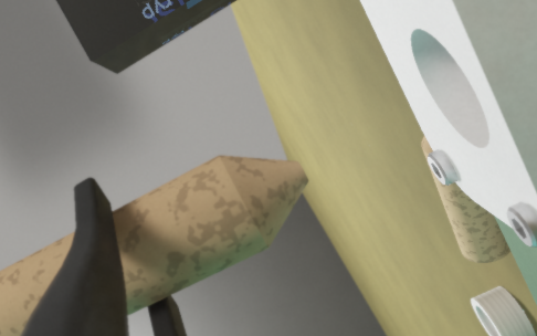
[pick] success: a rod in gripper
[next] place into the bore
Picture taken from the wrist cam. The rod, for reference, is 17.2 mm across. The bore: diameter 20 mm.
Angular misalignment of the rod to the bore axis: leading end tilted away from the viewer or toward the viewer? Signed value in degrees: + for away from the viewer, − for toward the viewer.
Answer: +1
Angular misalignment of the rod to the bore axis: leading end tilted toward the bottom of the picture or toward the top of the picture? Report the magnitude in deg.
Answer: 1 degree down
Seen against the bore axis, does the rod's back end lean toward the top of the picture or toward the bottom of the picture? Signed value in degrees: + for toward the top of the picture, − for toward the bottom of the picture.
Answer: +1
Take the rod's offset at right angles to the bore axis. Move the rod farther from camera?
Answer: No
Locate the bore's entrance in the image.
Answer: (448, 88)
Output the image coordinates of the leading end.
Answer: (303, 171)
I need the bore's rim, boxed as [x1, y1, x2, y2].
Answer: [410, 28, 489, 147]
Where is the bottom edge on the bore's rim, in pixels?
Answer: (483, 148)
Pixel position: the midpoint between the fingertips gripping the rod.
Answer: (127, 245)
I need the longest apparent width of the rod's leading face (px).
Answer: 23
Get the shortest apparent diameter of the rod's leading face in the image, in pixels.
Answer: 2
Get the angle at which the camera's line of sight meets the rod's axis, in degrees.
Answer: 86
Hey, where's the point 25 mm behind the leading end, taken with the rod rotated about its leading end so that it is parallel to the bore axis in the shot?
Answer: (165, 244)
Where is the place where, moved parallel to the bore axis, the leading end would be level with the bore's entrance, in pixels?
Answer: (444, 96)
